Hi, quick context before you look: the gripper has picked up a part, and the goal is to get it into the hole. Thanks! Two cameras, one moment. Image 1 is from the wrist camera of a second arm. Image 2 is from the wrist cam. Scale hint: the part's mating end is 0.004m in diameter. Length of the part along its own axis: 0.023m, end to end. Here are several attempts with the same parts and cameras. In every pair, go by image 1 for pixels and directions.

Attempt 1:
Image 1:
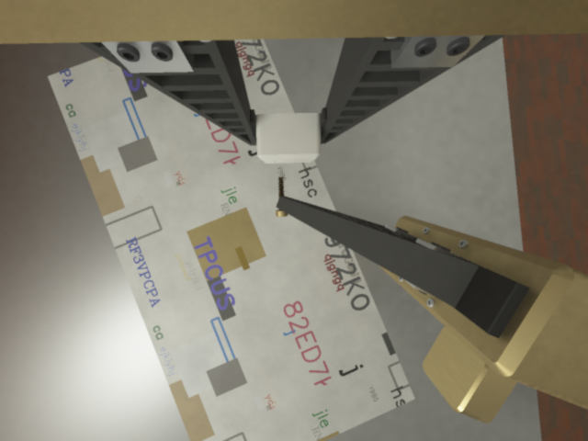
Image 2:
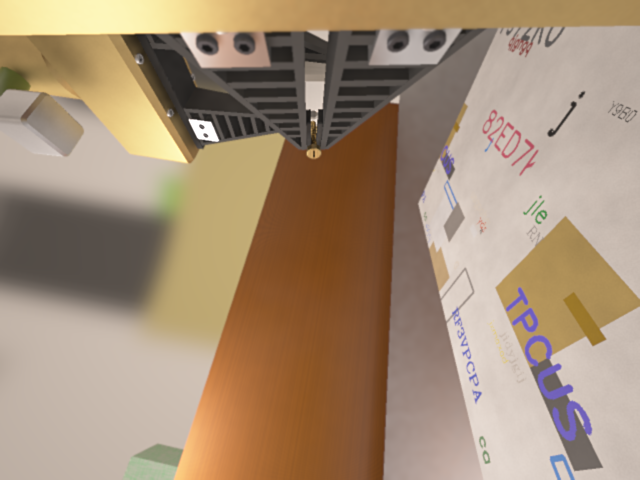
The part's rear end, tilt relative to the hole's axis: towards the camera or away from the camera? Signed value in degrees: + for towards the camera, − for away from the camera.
0.0
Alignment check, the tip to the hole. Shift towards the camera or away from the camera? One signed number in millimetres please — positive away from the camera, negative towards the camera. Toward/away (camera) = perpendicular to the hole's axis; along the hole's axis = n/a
+1
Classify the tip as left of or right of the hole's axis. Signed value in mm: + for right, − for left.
+2

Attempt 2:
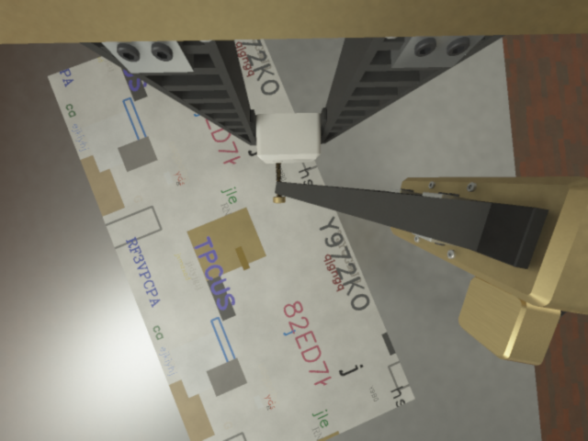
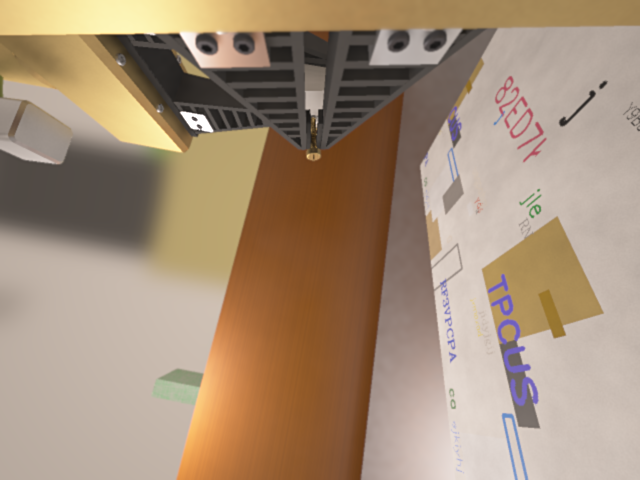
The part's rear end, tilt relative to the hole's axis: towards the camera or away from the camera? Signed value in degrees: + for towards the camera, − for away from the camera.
0.0
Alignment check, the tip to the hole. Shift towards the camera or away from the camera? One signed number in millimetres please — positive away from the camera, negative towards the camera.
0
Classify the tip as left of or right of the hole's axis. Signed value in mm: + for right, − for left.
0

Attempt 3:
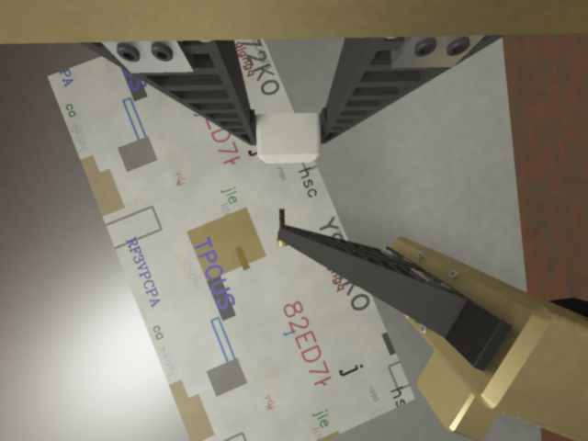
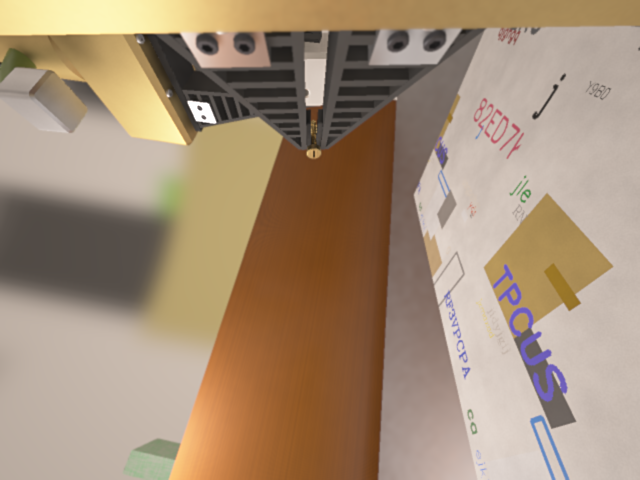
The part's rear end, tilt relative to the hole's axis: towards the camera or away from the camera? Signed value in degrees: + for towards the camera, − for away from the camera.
0.0
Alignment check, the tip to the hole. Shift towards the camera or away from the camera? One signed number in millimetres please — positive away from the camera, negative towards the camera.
-4
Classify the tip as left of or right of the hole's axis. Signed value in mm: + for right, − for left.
+2

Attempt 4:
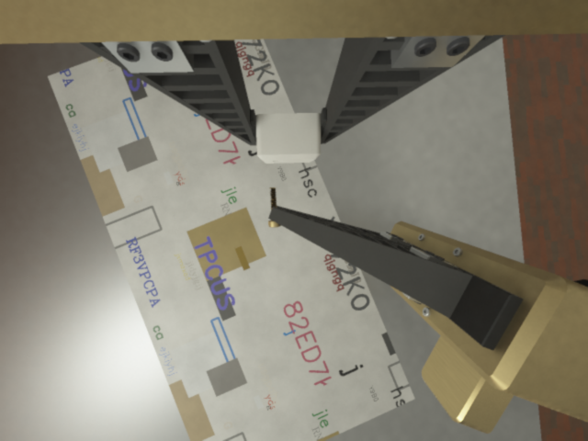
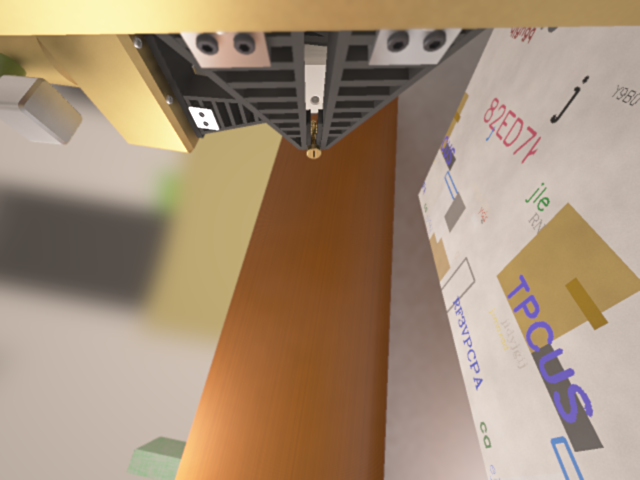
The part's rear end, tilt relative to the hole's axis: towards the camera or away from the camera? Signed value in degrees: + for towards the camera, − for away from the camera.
+0.6
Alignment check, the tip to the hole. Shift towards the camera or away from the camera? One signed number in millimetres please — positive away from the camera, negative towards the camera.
+2
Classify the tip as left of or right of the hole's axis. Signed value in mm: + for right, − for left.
-3

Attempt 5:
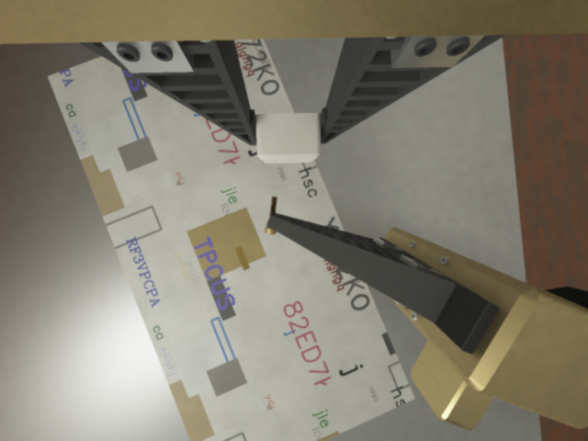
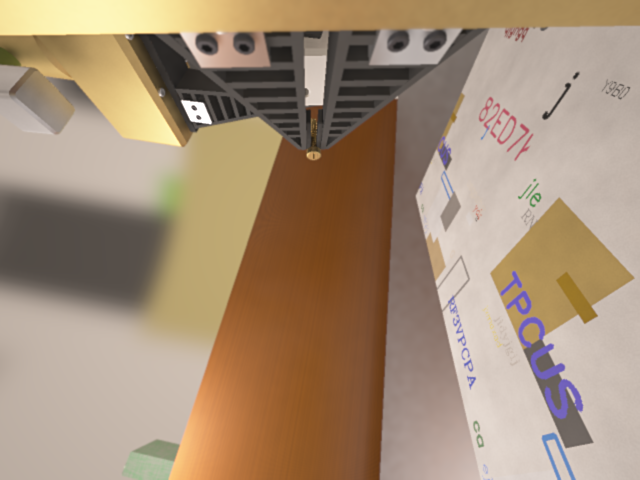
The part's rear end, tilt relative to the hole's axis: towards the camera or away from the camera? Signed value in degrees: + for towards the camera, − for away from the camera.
+0.2
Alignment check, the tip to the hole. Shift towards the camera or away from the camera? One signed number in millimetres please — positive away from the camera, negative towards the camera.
-4
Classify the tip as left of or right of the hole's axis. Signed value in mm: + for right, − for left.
-2
